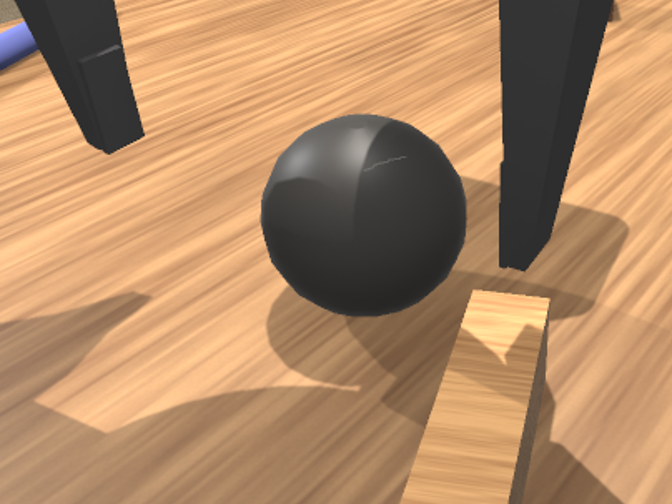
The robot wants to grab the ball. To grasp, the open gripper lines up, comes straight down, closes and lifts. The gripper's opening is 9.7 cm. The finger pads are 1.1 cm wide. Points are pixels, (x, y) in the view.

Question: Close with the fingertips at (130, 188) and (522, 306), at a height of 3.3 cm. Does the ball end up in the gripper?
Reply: No.
